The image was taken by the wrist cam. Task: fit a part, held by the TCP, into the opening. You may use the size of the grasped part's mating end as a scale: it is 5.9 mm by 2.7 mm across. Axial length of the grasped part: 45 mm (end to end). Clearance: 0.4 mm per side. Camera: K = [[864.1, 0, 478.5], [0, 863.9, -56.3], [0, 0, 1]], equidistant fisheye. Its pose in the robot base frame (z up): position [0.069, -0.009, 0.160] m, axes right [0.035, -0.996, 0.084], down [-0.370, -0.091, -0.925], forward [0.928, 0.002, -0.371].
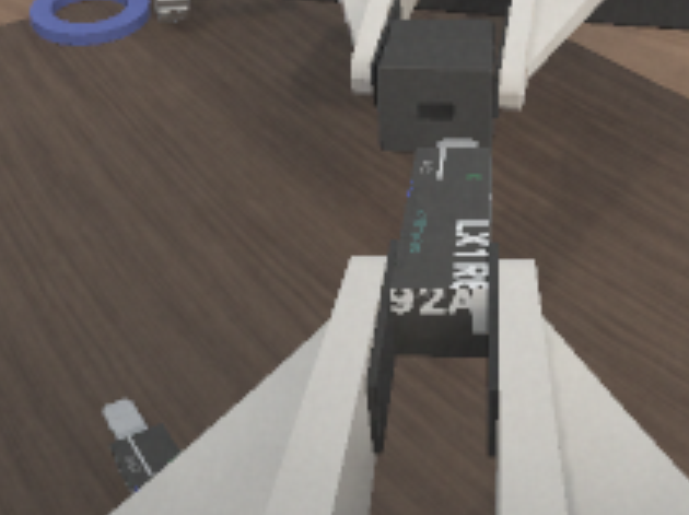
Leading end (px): (458, 145)
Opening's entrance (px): (435, 112)
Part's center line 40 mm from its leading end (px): (442, 295)
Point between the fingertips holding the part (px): (444, 276)
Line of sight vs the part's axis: 25°
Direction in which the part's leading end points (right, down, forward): [0.02, -0.21, 0.98]
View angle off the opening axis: 28°
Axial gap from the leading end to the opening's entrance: 21.7 mm
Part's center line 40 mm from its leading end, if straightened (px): (440, 316)
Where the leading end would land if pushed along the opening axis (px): (464, 84)

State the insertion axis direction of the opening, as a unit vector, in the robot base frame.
[1.00, 0.00, -0.09]

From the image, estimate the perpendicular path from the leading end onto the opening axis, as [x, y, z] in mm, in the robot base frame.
[-0.6, 4.7, -6.0]

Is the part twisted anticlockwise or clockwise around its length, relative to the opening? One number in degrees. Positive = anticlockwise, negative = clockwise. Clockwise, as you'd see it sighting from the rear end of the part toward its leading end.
+1

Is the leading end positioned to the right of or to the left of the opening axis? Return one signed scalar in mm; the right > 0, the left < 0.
+4.4

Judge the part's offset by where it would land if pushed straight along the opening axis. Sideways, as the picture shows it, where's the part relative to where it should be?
Too far right

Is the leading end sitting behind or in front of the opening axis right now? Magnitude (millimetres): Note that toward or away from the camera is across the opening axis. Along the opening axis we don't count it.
In front, 6.2 mm

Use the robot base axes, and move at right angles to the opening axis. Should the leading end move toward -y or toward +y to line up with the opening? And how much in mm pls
+y, 4.7 mm

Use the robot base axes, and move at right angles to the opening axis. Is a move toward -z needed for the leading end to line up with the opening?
Yes

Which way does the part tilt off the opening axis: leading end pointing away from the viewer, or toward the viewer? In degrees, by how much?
Away, 4°

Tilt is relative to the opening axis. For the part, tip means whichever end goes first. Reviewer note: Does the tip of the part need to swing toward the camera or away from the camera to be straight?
The tip needs to swing 4° toward the camera.
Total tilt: 4°
